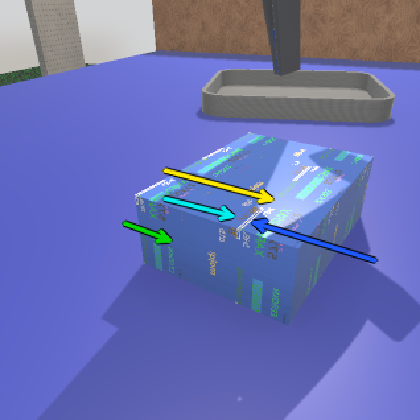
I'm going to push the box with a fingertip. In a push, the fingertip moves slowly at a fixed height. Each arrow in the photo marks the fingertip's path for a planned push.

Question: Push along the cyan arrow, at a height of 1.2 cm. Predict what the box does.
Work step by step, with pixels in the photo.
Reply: The push goes from (165, 198) to (231, 215).
In the photo, it goes mostly right.
The center of mass is at (264, 207). Projected to the push's height, it's at (263, 224).
The push's line passes through the center of mass.
Pushing right, through the center of mass, slides it with almost no turn.
Answer: It slides along with almost no turn.
